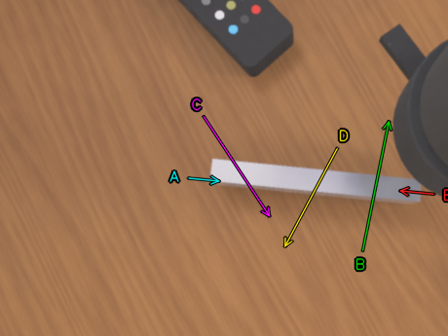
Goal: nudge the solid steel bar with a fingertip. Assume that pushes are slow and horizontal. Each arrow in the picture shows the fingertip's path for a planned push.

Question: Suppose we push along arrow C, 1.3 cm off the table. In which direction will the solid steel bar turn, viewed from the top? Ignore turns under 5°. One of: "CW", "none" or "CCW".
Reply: CCW
